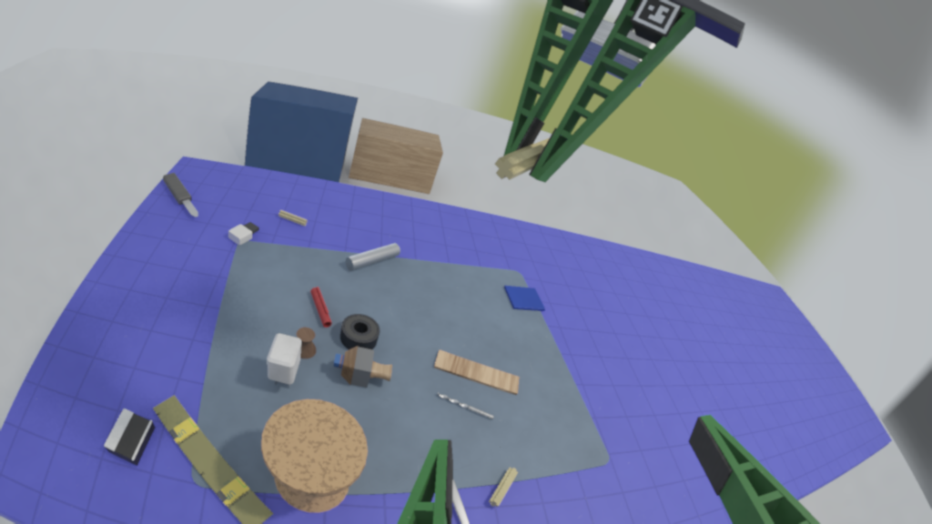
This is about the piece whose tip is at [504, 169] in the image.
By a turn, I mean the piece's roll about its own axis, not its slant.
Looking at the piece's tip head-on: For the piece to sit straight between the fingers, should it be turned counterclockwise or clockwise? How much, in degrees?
counterclockwise, 18°
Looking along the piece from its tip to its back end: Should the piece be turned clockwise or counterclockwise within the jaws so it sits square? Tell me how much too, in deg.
counterclockwise, 18°
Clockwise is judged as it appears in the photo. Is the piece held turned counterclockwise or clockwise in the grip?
clockwise
